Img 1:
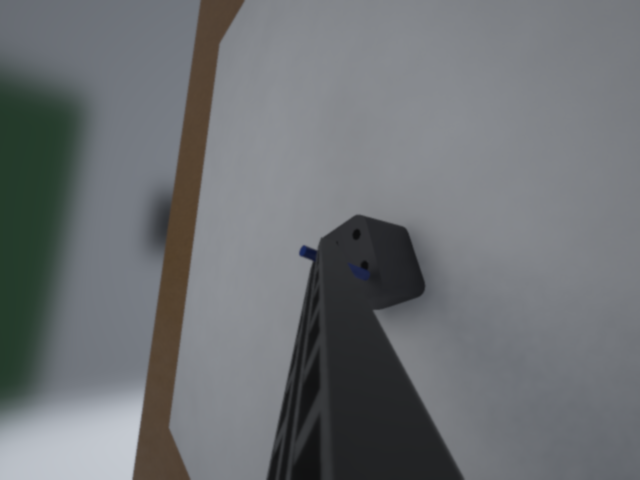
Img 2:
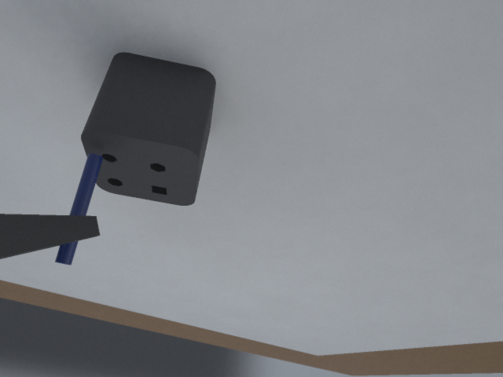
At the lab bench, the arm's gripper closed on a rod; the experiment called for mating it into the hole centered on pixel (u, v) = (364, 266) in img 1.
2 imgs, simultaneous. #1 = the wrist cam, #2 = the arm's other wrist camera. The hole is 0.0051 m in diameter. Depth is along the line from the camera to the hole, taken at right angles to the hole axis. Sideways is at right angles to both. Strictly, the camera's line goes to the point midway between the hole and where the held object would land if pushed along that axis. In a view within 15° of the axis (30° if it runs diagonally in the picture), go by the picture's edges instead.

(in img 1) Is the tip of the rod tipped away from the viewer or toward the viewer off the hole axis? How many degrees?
4° toward
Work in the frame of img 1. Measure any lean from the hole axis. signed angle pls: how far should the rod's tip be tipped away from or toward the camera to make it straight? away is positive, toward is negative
+4°
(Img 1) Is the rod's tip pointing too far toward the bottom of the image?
Yes
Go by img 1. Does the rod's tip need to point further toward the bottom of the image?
No
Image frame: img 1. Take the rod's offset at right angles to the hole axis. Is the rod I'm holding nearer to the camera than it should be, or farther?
It's nearer than it should be.
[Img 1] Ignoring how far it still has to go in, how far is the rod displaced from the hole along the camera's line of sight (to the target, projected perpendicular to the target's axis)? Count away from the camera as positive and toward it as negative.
-4.8 mm
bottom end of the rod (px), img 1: (365, 275)
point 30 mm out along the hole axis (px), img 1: (315, 260)
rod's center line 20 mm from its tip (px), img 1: (333, 262)
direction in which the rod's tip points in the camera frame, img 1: [0.79, 0.34, 0.52]
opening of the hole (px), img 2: (108, 158)
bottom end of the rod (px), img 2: (95, 156)
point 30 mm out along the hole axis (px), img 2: (81, 237)
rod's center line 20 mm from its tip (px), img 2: (78, 213)
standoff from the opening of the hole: 3.5 mm
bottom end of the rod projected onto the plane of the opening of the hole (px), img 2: (98, 147)
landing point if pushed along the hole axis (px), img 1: (370, 275)
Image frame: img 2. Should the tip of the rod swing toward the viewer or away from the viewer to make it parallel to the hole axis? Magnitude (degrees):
13° away
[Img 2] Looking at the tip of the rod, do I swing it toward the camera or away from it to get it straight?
Away
